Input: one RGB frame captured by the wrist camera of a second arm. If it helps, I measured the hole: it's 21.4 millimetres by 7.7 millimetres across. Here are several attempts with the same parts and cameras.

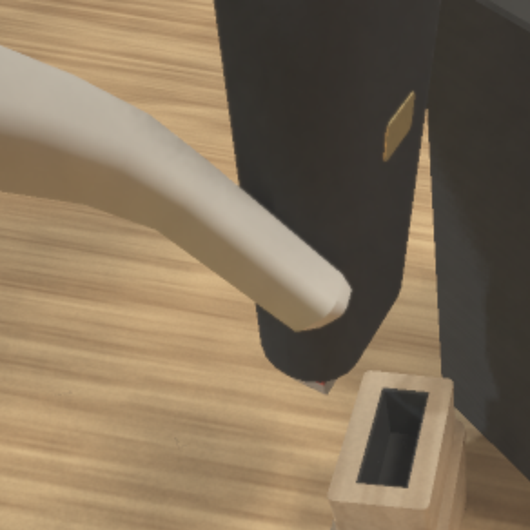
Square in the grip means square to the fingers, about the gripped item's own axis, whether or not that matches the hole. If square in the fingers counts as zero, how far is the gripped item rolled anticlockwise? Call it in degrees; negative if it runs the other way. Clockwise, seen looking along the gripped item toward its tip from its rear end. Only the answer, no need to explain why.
-14
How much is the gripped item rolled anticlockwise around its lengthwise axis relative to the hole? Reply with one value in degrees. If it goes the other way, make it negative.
-14
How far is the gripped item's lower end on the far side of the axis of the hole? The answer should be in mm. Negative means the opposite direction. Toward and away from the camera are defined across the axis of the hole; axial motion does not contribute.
8.2
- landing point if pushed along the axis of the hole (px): (345, 407)

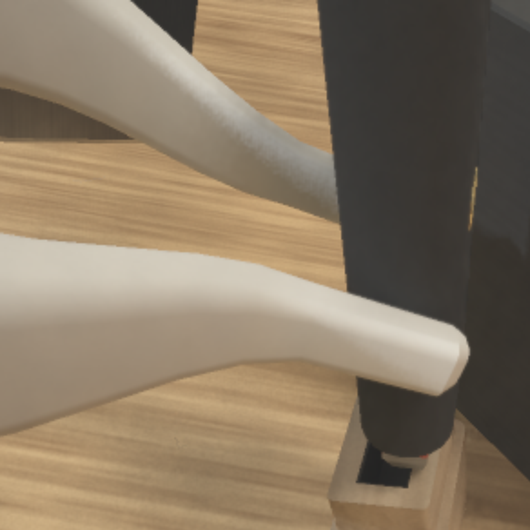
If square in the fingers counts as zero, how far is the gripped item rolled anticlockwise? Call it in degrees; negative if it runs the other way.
-15
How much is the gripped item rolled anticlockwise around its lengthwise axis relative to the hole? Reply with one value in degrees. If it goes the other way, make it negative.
2
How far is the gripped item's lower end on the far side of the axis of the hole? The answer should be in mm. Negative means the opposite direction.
-0.7
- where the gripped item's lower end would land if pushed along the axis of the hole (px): (414, 436)

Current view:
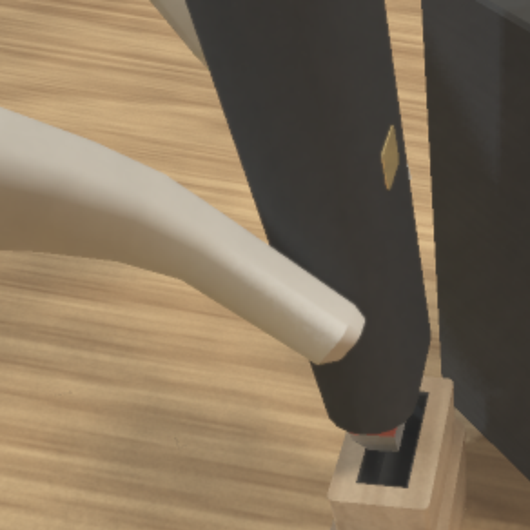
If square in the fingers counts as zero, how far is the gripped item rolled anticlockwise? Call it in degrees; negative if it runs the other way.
0
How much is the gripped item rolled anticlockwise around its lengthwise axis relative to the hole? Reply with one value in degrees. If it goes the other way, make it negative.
0
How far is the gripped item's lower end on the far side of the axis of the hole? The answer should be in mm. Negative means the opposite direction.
2.2
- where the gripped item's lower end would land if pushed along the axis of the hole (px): (392, 425)

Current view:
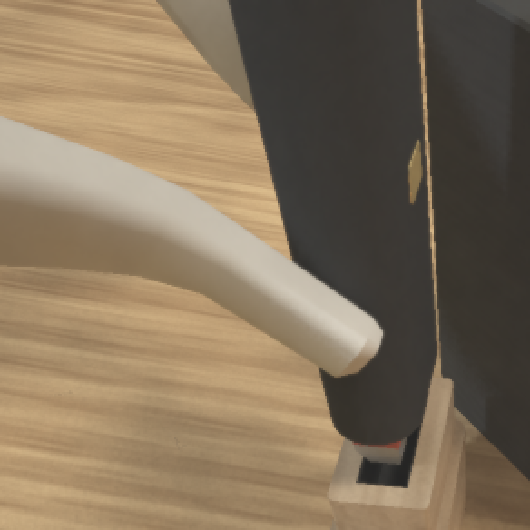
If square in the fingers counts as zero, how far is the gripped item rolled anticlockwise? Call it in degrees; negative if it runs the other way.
0
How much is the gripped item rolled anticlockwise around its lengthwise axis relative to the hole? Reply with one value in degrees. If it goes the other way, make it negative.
0
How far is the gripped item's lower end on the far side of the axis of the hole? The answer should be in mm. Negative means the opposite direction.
0.0
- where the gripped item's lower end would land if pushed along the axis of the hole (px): (394, 435)

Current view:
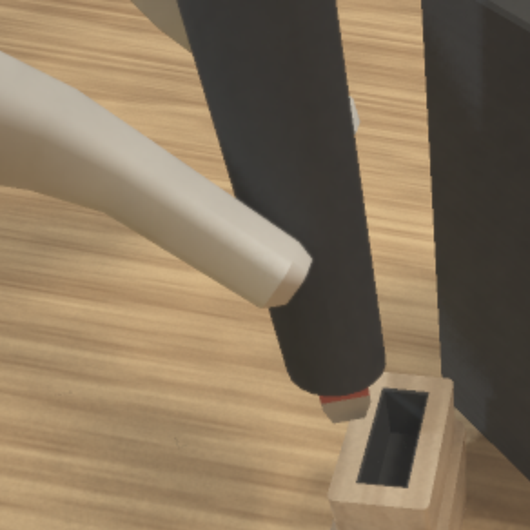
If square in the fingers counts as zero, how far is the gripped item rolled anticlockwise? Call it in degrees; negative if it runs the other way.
21
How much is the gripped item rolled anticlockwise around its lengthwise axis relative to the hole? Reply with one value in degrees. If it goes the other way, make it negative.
23
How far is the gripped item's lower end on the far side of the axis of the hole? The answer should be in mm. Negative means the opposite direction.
2.9
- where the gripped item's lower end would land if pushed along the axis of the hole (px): (349, 429)

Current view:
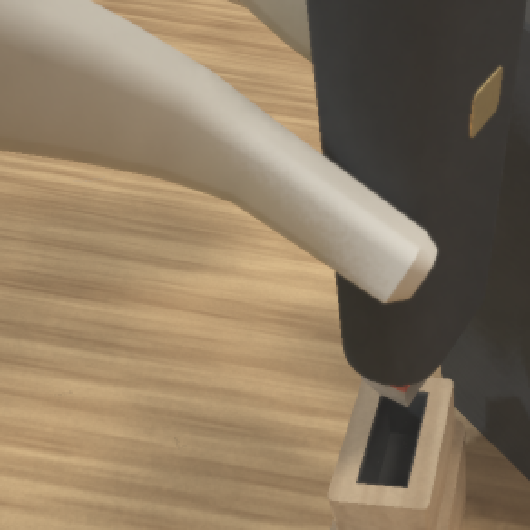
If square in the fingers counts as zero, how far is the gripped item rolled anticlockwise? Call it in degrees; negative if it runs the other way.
-17
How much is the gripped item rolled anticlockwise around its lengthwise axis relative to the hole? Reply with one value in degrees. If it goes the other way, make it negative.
-18
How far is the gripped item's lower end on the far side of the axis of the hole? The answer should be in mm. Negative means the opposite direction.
1.7
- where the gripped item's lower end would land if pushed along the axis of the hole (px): (421, 425)

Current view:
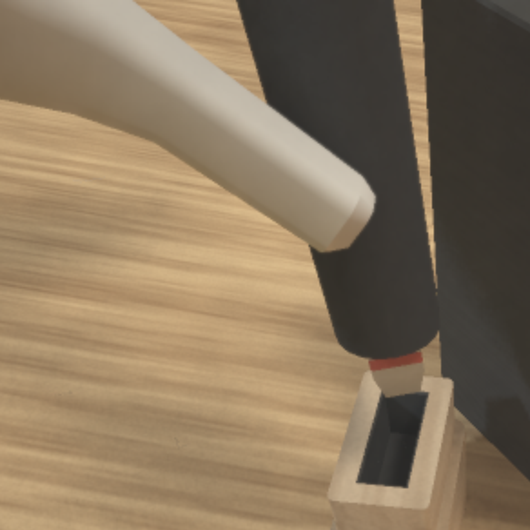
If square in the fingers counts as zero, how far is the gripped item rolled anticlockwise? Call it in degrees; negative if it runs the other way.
13
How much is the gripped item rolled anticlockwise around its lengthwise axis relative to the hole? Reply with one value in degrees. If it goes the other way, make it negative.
19
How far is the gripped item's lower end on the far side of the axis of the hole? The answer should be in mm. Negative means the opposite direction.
-1.6
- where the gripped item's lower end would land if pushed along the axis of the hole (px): (405, 440)

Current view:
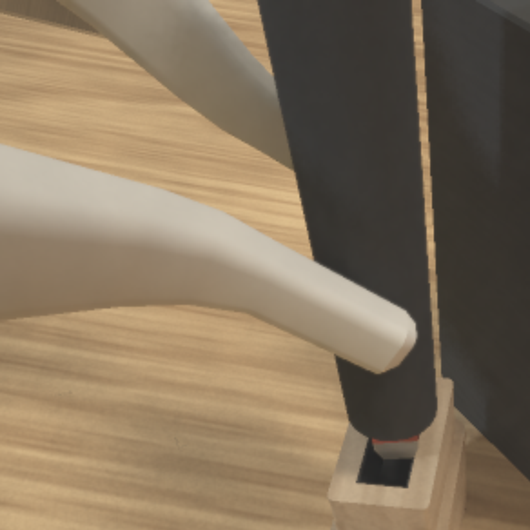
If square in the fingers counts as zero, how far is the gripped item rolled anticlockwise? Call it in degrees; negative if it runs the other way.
0
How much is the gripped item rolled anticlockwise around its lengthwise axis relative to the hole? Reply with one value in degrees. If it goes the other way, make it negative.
13
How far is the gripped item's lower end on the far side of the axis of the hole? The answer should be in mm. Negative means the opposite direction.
1.8
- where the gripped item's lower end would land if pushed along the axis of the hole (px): (397, 426)
